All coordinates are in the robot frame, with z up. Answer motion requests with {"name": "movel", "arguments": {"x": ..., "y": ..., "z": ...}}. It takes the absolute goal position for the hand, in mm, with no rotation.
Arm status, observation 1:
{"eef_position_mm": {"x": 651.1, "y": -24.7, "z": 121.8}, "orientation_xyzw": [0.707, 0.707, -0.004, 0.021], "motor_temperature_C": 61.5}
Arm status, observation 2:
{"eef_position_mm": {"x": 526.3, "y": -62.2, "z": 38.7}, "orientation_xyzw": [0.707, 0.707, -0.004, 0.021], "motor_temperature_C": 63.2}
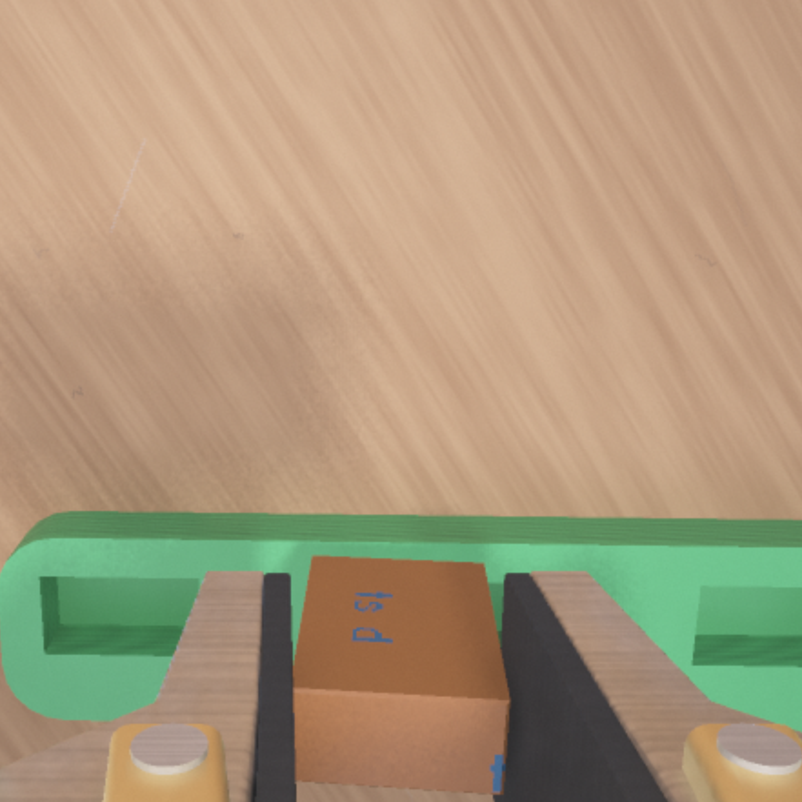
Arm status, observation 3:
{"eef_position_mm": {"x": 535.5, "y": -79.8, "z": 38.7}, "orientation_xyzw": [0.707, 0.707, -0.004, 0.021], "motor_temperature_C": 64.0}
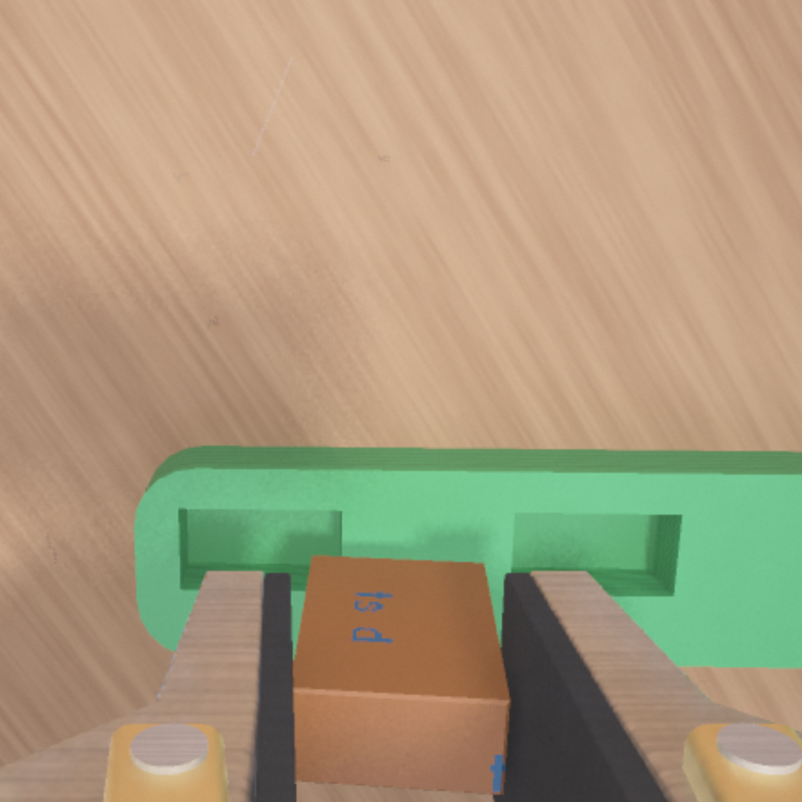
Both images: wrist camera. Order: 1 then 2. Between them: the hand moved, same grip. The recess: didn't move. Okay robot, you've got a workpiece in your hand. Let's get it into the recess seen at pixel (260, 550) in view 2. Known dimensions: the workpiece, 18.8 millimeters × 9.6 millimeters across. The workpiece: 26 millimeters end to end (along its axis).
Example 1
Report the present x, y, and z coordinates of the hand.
{"x": 535.5, "y": -79.8, "z": 38.7}
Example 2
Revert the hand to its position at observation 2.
{"name": "movel", "arguments": {"x": 526.3, "y": -62.2, "z": 38.7}}
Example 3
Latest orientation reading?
[0.707, 0.707, -0.004, 0.021]
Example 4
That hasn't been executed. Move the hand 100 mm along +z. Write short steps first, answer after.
Now at {"x": 535.5, "y": -79.8, "z": 38.7}
Move by {"x": 0.0, "y": 0.0, "z": 100.0}
x: 535.5 + 0.0 = 535.5
y: -79.8 + 0.0 = -79.8
z: 38.7 + 100.0 = 138.7
=> {"name": "movel", "arguments": {"x": 535.5, "y": -79.8, "z": 138.7}}
